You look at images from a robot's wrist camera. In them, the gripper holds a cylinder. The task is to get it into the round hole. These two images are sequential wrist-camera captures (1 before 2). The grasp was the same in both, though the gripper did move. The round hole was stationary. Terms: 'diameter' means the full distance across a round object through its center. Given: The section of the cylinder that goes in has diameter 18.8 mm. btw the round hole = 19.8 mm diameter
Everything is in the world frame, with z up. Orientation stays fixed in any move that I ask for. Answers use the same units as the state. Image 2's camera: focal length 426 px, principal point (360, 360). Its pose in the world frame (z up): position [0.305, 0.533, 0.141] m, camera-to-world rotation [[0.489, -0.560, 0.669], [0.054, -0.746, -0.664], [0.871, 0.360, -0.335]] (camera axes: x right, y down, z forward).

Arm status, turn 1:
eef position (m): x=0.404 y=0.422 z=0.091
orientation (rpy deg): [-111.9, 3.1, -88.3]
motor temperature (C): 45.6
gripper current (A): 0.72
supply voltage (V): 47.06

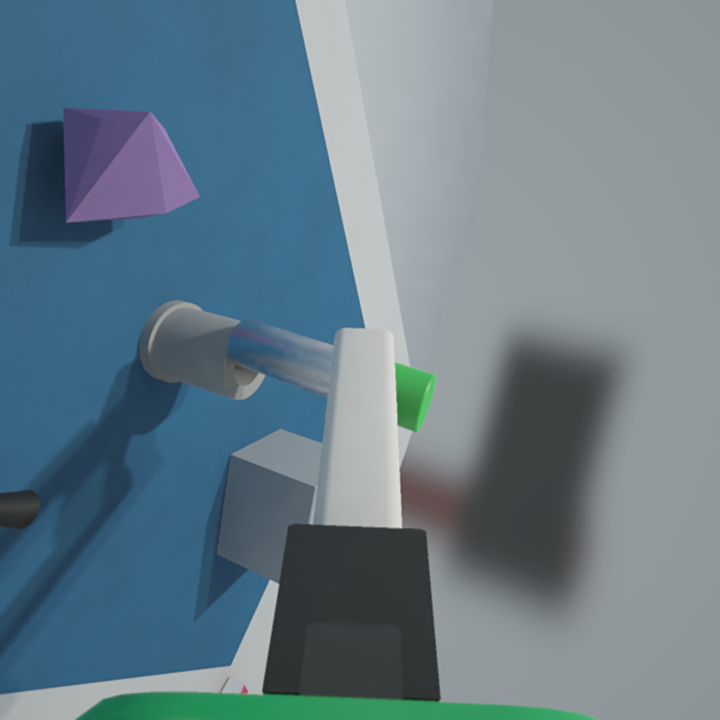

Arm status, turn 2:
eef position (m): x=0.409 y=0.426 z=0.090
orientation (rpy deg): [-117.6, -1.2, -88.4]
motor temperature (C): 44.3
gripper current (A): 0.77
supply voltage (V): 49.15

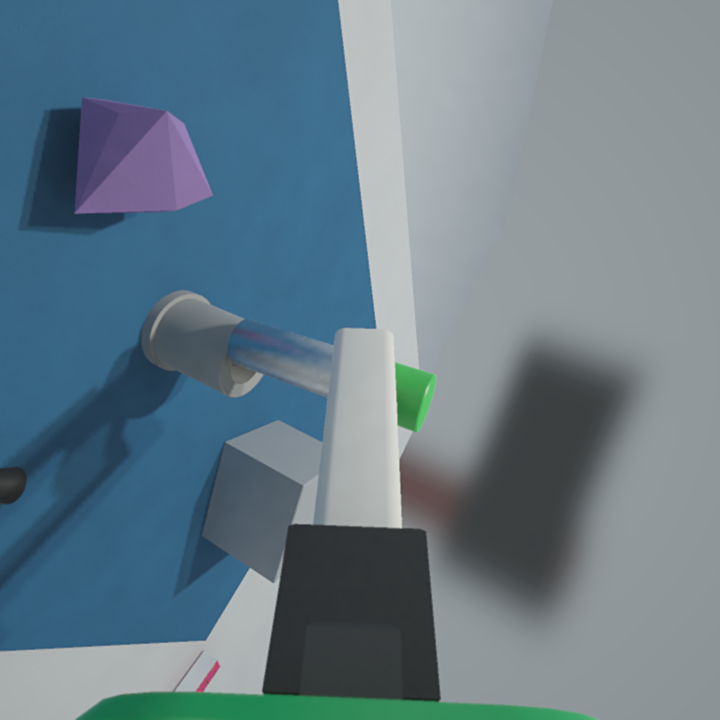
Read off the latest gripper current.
0.77 A

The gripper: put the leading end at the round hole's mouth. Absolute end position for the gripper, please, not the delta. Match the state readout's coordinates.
x=0.411 y=0.413 z=0.089

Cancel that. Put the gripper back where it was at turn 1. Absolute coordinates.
x=0.404 y=0.422 z=0.091

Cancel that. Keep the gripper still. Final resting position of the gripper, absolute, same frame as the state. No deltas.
x=0.409 y=0.426 z=0.090
